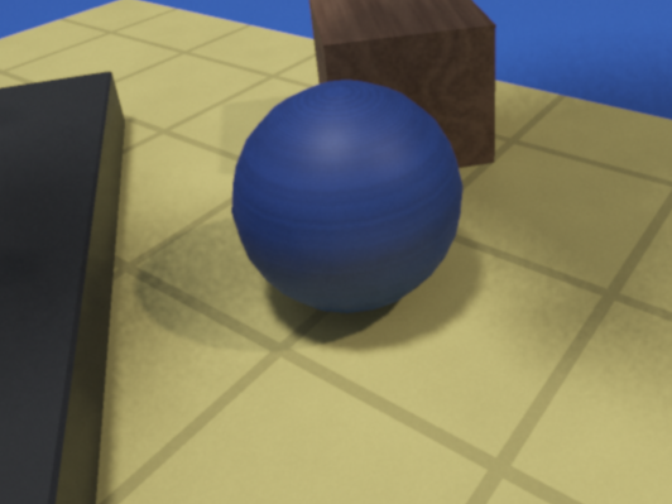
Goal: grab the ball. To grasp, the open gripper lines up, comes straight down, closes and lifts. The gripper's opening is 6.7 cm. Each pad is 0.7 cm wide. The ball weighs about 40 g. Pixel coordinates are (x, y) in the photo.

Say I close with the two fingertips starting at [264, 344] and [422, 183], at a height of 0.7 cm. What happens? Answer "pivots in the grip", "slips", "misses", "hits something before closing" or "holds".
holds
